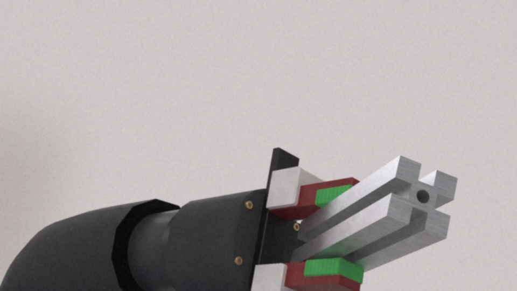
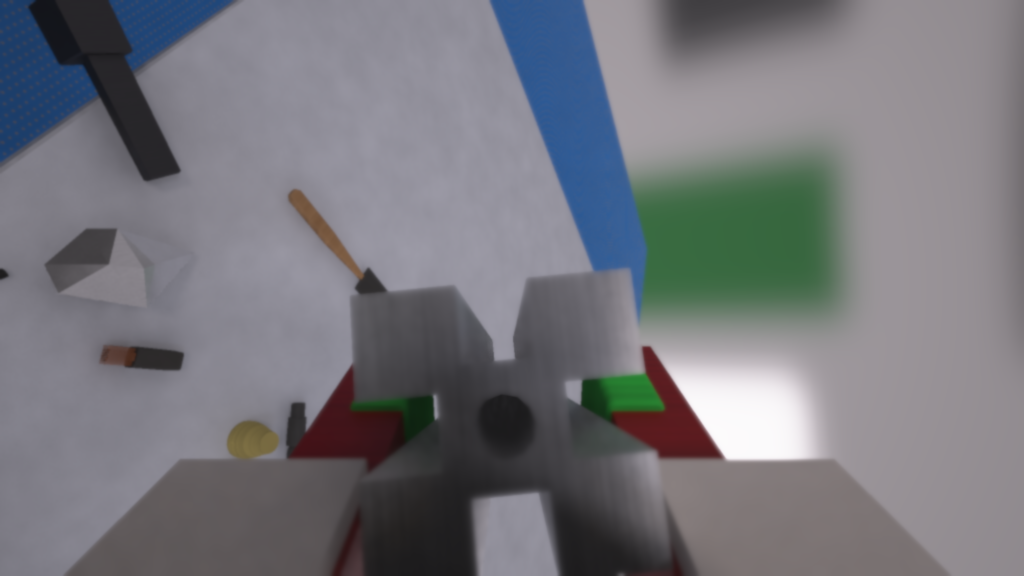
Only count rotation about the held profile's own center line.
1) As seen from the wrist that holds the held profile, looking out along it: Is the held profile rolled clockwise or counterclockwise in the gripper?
counterclockwise

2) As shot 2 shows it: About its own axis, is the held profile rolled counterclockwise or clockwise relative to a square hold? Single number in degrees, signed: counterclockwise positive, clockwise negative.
6

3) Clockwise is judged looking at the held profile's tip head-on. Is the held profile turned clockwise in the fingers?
yes

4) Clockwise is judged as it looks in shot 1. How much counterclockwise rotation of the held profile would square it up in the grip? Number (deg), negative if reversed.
6
